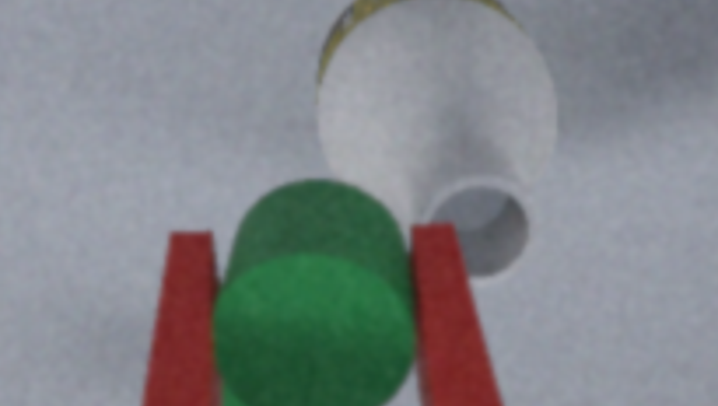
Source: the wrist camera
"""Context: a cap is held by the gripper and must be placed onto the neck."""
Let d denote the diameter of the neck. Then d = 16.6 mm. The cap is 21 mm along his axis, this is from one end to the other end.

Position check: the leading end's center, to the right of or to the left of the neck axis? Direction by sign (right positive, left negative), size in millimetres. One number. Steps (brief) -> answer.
Leading end at (320, 258), neck at (478, 233)
Gap along the axis ≈ 12.8 mm
Pushed straight on, it lands at (319, 217)
Its miss has a component of 153.7 px left
Scale that way ≈ 7.63 px/mm
Offset = 153.7 / 7.63 = 20.1 mm
Answer: -20.1

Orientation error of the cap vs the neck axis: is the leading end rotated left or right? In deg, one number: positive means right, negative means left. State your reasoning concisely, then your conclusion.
Leading end at (320, 258)
20 mm back along its center line: (312, 339)
If it were straight, that would be at (321, 338)
The difference has a component of 8.3 px left
At about 9.68 px/mm, that's 8.3 / 9.68 = 0.9 mm
Its tail end leans asin(0.9 / 20) = 3° that way, so its leading end points right
Answer: 3

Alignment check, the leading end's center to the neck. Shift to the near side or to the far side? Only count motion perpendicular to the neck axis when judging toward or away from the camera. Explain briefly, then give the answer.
Leading end at (320, 258), neck at (478, 233)
Gap along the axis ≈ 12.8 mm
Pushed straight on, it lands at (319, 217)
Its miss has a component of 42.7 px to the near side
Scale that way ≈ 6.89 px/mm
Offset = 42.7 / 6.89 = 6.2 mm
Answer: far side
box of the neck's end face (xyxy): [416, 175, 539, 288]
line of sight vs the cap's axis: 25°
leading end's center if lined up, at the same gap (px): (493, 274)
